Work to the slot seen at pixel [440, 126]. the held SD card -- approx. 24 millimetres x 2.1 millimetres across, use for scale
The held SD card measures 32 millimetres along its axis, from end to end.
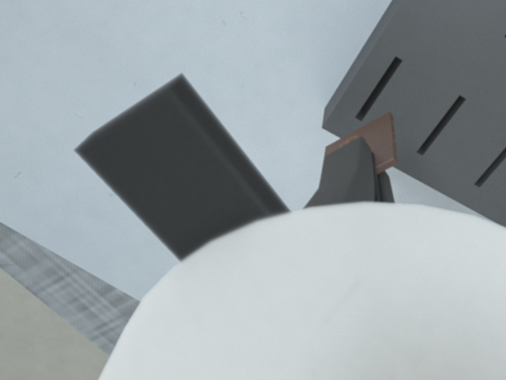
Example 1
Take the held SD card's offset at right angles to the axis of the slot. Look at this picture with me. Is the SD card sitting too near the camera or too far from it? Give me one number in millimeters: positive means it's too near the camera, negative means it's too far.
+7.0 mm
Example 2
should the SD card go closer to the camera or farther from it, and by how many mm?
farther from the camera, 7.0 mm
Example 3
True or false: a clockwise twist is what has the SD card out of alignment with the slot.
True
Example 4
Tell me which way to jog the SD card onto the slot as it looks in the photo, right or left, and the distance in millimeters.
Right, 26.5 millimeters
